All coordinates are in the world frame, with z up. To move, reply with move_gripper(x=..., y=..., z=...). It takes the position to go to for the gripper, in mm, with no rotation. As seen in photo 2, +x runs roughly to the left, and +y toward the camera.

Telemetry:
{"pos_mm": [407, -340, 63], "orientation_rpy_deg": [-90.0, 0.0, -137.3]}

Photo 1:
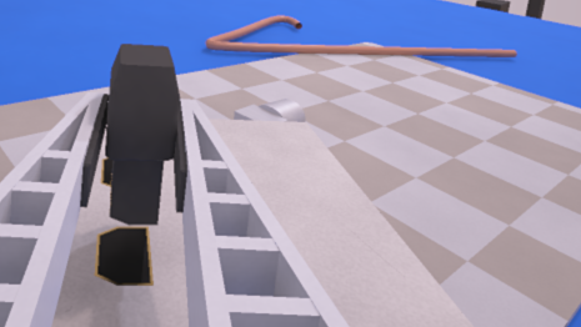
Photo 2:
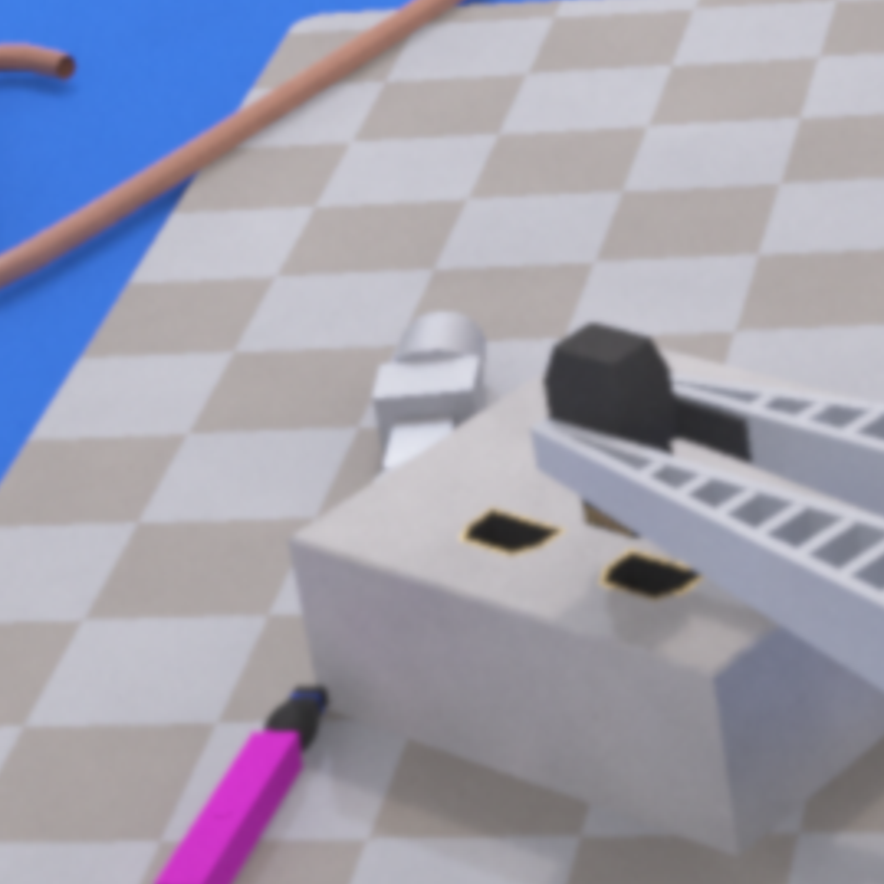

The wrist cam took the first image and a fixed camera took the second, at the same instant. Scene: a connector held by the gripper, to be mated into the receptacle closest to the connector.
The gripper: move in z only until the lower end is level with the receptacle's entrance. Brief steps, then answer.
Now at [407, -340, 63]
Move by [0, 0, -9]
x: 407 + 0 = 407
y: -340 + 0 = -340
z: 63 - 9 = 54
So: move_gripper(x=407, y=-340, z=54)
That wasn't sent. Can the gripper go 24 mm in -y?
move_gripper(x=407, y=-364, z=63)
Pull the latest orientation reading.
[-90.0, 0.0, -137.3]
